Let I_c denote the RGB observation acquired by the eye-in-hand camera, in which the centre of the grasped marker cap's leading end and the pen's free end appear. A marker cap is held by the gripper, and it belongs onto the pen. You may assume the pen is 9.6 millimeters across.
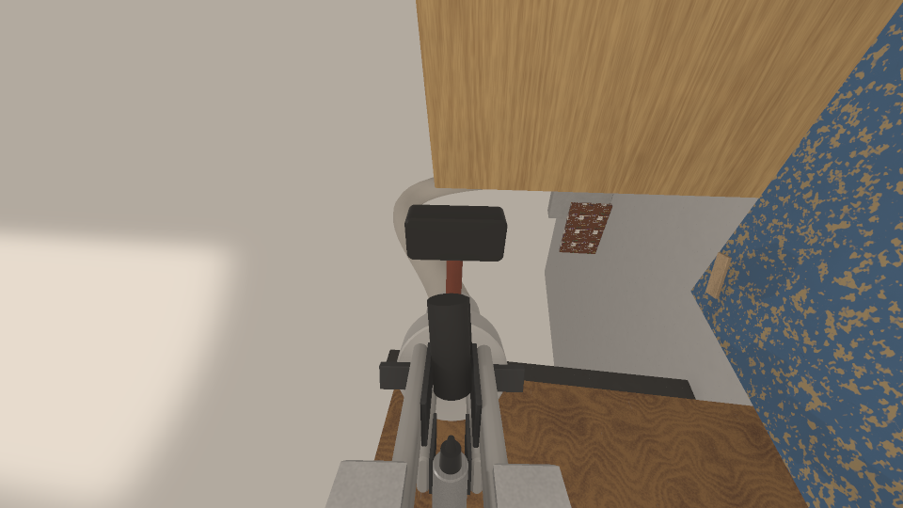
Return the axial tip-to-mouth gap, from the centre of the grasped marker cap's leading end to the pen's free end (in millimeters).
28 mm
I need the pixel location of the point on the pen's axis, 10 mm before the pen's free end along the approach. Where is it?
(451, 418)
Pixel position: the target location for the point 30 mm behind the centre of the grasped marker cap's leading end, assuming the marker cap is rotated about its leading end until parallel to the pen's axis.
(454, 315)
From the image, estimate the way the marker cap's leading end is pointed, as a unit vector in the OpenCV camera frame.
[0.06, 0.99, 0.16]
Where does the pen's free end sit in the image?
(451, 438)
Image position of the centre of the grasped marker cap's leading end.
(452, 389)
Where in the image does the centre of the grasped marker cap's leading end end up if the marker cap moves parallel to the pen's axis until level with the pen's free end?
(451, 447)
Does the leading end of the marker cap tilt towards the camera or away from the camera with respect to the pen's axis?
Towards
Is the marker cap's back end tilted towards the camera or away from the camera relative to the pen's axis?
Away
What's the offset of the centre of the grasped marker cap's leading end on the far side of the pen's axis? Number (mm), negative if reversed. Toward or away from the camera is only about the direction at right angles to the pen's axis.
-4
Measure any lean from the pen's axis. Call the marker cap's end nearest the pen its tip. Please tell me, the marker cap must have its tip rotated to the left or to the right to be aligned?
To the left.
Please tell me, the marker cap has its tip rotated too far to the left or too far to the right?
Too far to the right.
